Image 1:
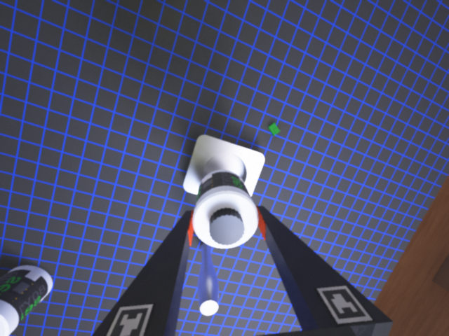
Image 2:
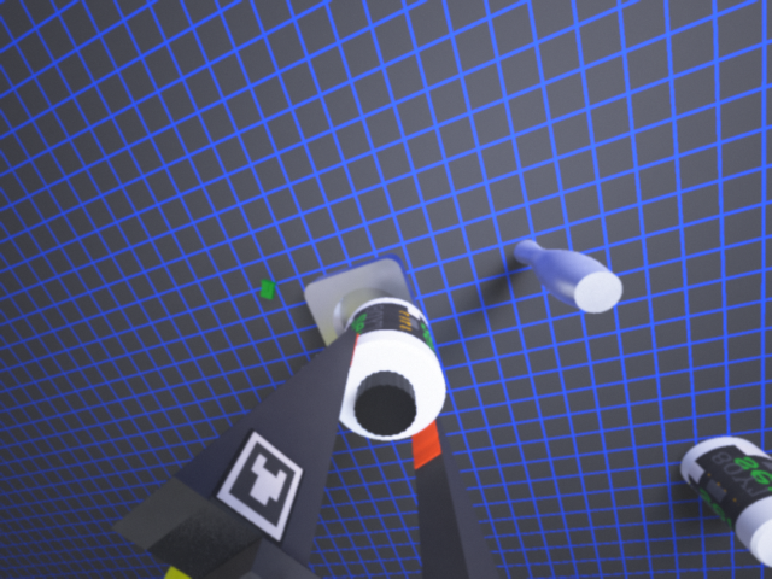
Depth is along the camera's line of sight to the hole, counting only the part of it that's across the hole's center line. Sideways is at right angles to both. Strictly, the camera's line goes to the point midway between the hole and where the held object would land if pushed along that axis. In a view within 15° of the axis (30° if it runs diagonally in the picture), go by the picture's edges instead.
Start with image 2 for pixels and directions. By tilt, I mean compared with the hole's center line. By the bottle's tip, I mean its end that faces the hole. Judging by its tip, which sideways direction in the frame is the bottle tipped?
Left
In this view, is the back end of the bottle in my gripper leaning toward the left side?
No
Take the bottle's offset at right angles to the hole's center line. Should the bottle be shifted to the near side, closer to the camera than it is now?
No
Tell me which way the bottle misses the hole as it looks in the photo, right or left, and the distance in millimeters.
Right, 15.6 millimeters
